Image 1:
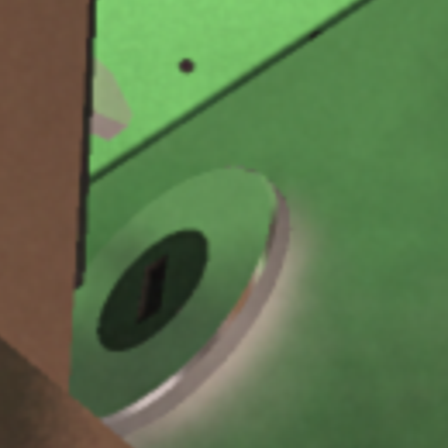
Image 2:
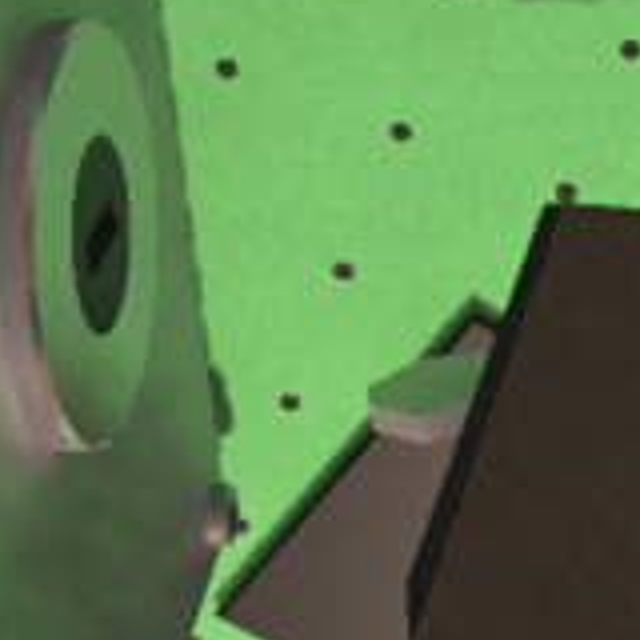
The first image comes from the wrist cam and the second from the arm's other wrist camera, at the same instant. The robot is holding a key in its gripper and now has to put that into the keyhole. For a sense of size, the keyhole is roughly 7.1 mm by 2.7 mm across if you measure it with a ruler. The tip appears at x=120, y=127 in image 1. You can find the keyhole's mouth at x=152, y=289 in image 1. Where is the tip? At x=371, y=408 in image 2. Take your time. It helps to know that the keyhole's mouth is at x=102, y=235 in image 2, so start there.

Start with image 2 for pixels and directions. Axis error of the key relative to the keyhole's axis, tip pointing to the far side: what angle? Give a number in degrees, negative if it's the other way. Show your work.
If it were straight, the key would be seen about 81° from end-on
It's seen about 86° from end-on
Its tail end leans 86 - 81 = 5° to the far side, so its tip points to the near side
Answer: -5
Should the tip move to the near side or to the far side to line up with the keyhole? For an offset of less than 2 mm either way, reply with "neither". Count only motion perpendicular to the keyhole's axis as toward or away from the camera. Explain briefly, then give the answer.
Image 2: tip at x=371, y=408, keyhole at x=102, y=235
Image 1: tip at x=120, y=127, keyhole at x=152, y=289
Let g be the gap along the axis, d the offset away from image 2's camera, and s the offset downward in image 2
s ≈ 11.0 mm
In image 2 it looks 15.7 mm out along the axis: 0.96 g + 0.27 d - 0.01 s = 15.7
In image 1 it looks -7.3 mm across the axis (down is positive): -0.91 d - 0.42 s = -7.3
Solving: g = 15.6 mm, d = 2.9 mm
Answer: near side
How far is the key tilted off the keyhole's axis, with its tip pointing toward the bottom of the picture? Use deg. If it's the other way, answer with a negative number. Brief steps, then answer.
Tip at x=371, y=408
10 mm back along its center line: x=531, y=387
If it were straight, that would be at x=531, y=405
The difference has a component of 18.0 px toward the top of the picture
At about 15.62 px/mm, that's 18.0 / 15.62 = 1.2 mm
Its tail end leans asin(1.2 / 10) = 7° that way, so its tip points toward the bottom of the picture
Answer: 7
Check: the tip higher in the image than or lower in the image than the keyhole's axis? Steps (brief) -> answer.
Tip at x=371, y=408, keyhole at x=102, y=235
Gap along the axis ≈ 15.6 mm
Pushed straight in, it lands at x=113, y=412
Its miss has a component of 177.9 px toward the bottom of the picture
Scale that way ≈ 16.18 px/mm
Offset = 177.9 / 16.18 = 11.0 mm
Answer: lower
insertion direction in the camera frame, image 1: [0.66, 0.70, 0.27]
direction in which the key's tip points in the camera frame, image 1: [0.68, 0.73, 0.13]
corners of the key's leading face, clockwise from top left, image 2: x=368, y=386, x=373, y=412, x=373, y=430, x=368, y=403
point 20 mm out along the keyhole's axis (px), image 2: x=436, y=232
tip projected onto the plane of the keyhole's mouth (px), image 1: x=250, y=254
